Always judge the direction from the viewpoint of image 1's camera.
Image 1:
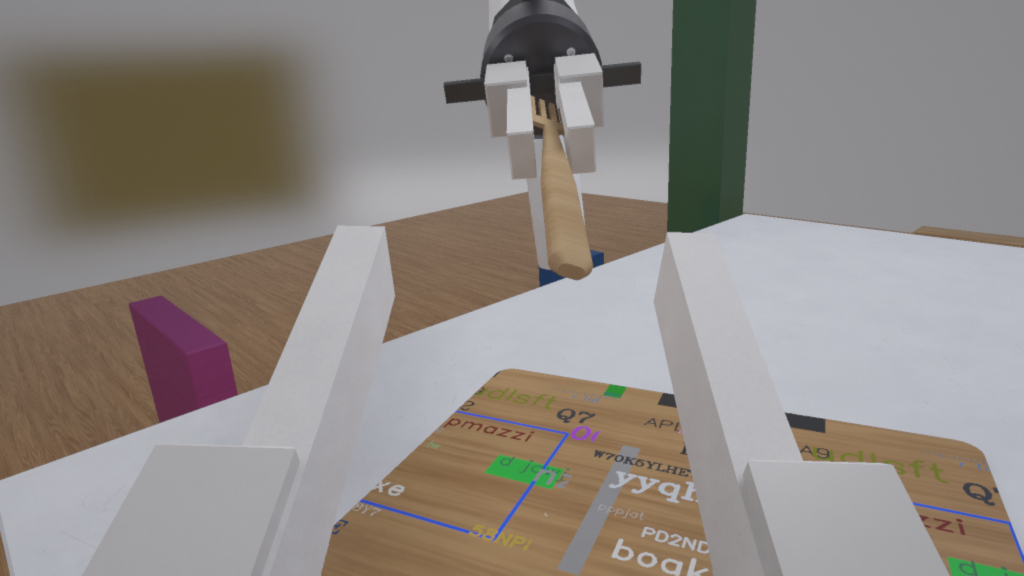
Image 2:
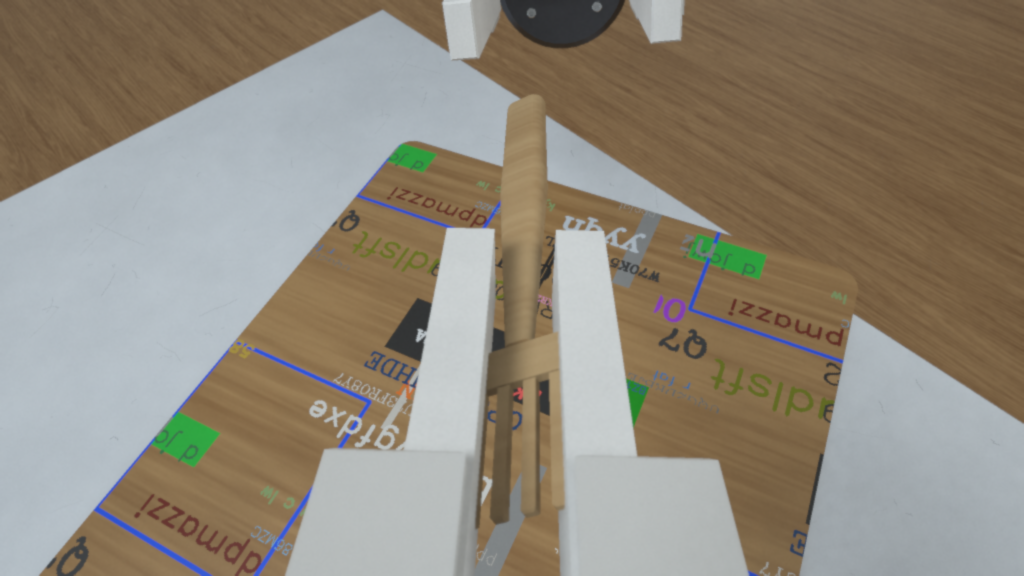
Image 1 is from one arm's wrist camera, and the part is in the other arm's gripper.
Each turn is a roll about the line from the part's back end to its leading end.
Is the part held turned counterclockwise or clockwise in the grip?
clockwise
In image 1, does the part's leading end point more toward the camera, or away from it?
toward
